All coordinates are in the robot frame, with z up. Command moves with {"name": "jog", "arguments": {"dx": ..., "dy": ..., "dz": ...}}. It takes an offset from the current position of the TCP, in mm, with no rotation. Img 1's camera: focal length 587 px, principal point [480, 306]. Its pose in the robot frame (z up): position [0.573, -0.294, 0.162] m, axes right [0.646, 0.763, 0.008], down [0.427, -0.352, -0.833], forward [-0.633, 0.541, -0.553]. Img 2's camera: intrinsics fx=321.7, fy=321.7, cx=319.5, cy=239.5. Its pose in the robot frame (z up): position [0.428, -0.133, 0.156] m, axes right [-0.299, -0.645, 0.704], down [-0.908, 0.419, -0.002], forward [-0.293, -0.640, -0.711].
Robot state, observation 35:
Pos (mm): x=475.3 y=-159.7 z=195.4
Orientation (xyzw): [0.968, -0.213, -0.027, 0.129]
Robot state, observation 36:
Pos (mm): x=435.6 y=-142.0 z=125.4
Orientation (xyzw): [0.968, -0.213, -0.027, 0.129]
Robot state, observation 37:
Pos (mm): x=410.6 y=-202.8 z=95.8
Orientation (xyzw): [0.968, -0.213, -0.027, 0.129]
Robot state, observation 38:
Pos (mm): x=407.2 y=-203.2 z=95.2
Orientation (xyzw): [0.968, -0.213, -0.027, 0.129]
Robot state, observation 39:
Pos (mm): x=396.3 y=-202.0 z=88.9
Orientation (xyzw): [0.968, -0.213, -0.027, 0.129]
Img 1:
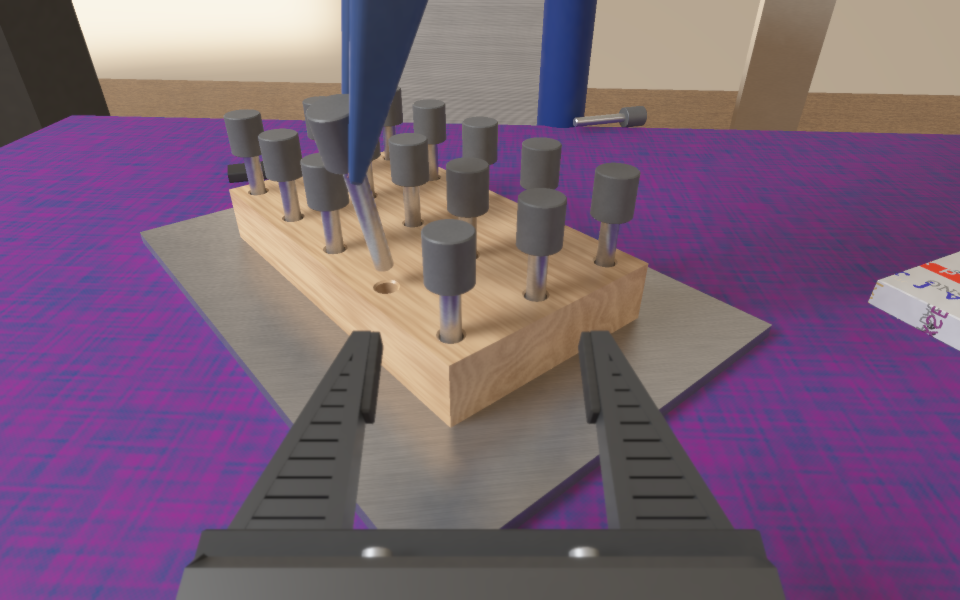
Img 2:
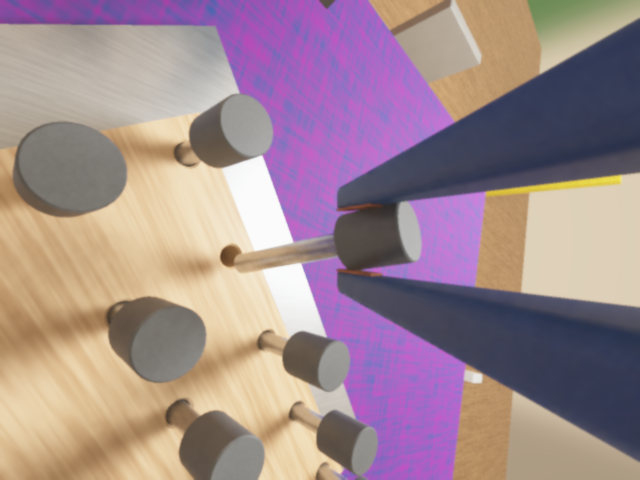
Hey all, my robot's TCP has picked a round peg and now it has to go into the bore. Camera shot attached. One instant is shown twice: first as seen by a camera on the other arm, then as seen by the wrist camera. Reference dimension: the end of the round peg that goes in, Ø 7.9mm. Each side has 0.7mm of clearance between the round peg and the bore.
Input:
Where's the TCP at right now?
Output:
x=396.3 y=-202.0 z=88.9
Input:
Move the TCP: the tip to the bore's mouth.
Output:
{"name": "jog", "arguments": {"dx": 2.4, "dy": -1.4, "dz": -7.8}}
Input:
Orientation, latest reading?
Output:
[0.968, -0.213, -0.027, 0.129]
